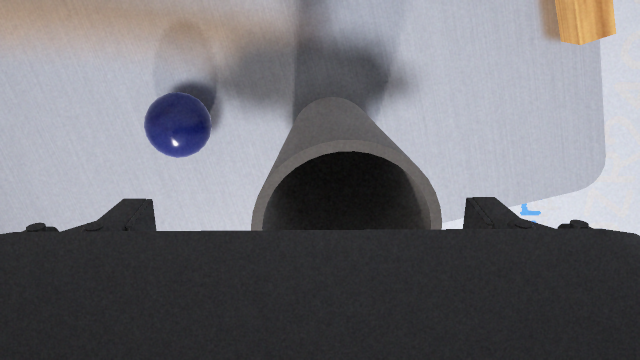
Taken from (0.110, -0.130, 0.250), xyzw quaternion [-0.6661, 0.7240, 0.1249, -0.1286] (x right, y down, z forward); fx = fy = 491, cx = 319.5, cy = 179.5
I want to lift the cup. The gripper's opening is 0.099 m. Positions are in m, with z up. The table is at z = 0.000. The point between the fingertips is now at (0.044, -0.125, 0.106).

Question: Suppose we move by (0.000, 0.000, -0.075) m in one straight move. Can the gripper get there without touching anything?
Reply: No
